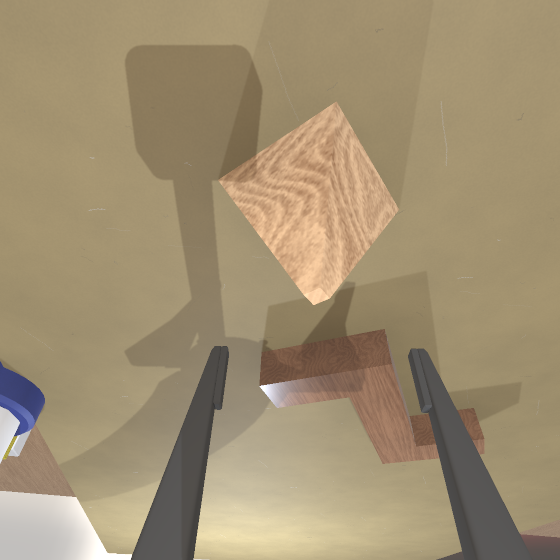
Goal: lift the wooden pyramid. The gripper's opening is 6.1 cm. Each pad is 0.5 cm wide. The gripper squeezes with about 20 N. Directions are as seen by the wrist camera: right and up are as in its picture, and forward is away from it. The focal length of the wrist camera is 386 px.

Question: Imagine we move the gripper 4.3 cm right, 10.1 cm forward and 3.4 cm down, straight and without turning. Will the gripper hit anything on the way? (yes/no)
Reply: yes
